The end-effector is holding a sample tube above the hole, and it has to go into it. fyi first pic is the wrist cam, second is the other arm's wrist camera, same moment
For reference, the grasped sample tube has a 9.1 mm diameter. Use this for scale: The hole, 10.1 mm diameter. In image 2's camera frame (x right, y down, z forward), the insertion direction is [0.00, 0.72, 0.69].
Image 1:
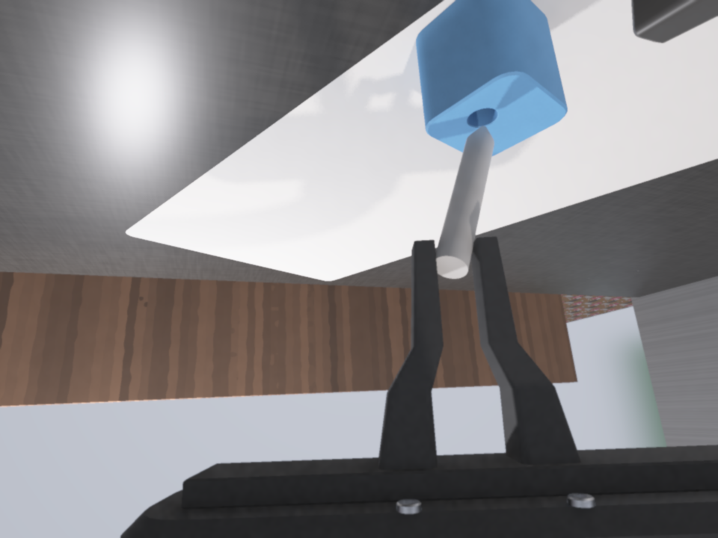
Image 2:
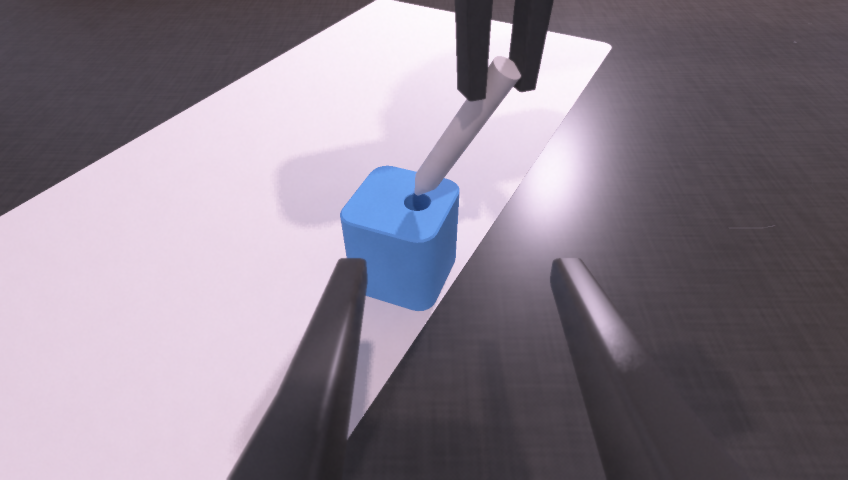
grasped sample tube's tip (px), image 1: (483, 128)
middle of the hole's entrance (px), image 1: (482, 118)
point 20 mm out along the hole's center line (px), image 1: (490, 170)
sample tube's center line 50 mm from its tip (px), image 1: (457, 236)
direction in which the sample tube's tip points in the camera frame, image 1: [0.30, -0.77, 0.57]
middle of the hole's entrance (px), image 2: (417, 201)
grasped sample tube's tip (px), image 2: (417, 193)
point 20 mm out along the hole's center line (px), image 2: (416, 157)
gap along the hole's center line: 4 mm
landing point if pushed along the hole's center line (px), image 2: (417, 201)
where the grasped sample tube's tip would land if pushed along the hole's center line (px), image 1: (481, 118)

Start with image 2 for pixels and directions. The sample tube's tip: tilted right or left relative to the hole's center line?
left

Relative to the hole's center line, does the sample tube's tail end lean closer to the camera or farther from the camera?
closer

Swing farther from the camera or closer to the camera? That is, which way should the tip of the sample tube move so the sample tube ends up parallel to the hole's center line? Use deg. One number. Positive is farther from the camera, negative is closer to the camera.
-12

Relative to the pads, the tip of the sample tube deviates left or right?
left
